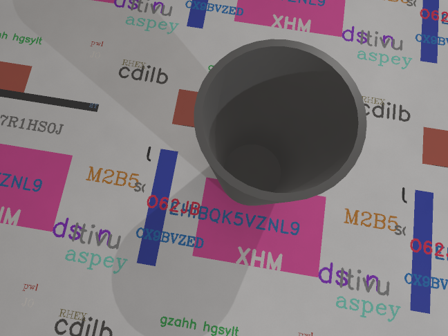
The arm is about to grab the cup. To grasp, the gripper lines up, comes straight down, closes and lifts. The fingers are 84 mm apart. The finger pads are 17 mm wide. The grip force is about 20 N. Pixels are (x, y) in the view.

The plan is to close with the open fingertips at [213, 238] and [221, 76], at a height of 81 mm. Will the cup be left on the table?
Yes
